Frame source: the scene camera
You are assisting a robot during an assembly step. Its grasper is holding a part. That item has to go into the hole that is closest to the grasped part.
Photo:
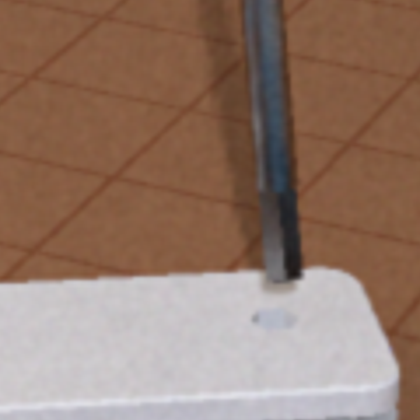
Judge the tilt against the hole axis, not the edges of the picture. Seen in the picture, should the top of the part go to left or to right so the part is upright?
right
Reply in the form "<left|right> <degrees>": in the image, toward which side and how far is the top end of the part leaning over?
left 6.9
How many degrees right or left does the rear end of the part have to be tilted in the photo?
6.9° right.
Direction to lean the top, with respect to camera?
Toward the camera.
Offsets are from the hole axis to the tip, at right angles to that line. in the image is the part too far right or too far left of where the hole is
too far right
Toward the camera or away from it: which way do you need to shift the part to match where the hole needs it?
Away
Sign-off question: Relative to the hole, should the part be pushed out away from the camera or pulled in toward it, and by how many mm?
Out away from the camera, 2.4 mm
